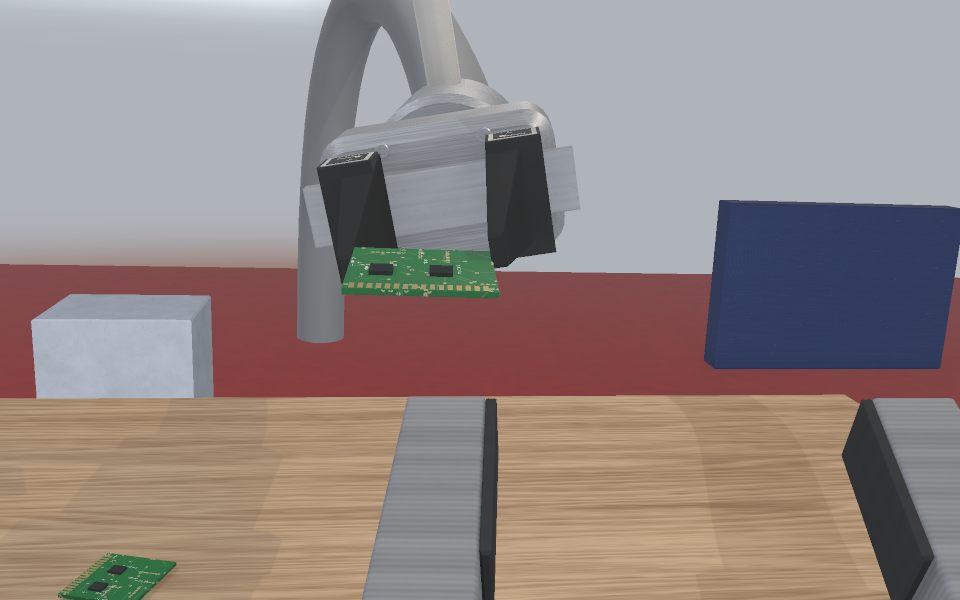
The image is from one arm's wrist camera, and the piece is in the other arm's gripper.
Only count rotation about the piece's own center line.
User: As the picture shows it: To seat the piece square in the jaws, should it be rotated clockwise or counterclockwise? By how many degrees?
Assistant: Counterclockwise, 11.5 deg
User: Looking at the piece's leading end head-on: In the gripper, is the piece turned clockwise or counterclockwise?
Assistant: Clockwise
